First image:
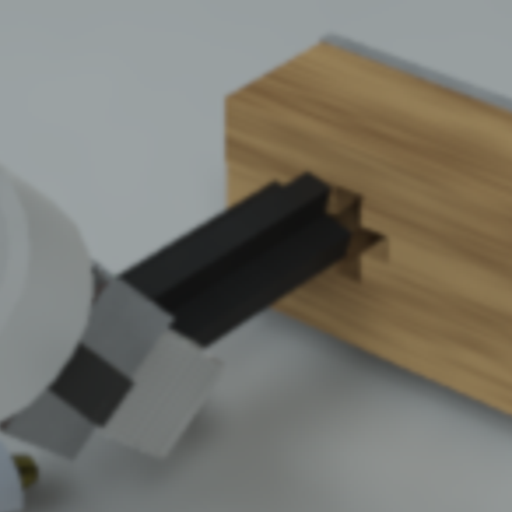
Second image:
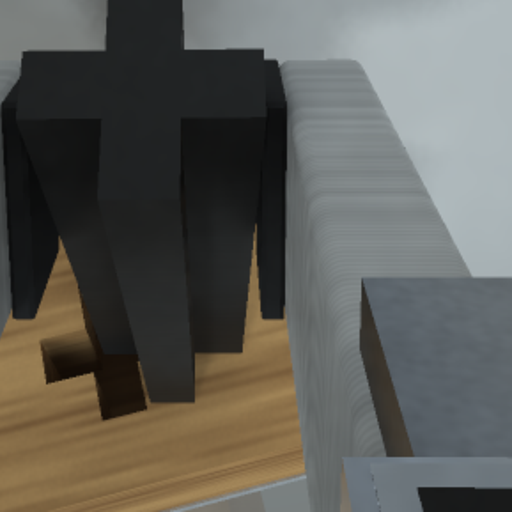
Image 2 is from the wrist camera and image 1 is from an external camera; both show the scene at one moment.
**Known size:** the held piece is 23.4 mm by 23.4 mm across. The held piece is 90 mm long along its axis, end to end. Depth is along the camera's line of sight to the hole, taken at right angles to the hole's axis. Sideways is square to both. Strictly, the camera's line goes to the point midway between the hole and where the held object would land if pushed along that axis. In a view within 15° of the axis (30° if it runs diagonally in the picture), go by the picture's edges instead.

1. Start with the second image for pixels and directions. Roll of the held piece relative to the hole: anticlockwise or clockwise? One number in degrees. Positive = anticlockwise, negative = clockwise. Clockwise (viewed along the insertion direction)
-13.3

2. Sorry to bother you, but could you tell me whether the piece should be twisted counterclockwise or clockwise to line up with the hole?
Counterclockwise

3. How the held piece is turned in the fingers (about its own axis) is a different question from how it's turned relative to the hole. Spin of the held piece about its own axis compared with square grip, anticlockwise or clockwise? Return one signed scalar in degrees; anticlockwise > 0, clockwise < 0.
0.7
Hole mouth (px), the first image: [348, 234]
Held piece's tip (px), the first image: [310, 217]
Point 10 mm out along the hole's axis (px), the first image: [320, 252]
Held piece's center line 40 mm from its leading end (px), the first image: [195, 290]
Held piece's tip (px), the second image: [173, 331]
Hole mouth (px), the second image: [111, 344]
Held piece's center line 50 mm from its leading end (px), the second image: [160, 230]
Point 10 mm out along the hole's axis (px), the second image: [105, 328]
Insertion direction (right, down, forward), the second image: [0.01, 0.52, 0.85]
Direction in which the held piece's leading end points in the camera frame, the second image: [0.01, 0.52, 0.86]
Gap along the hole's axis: 0.0 cm
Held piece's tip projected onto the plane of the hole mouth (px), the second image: [173, 332]
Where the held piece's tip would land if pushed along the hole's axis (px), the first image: [311, 217]
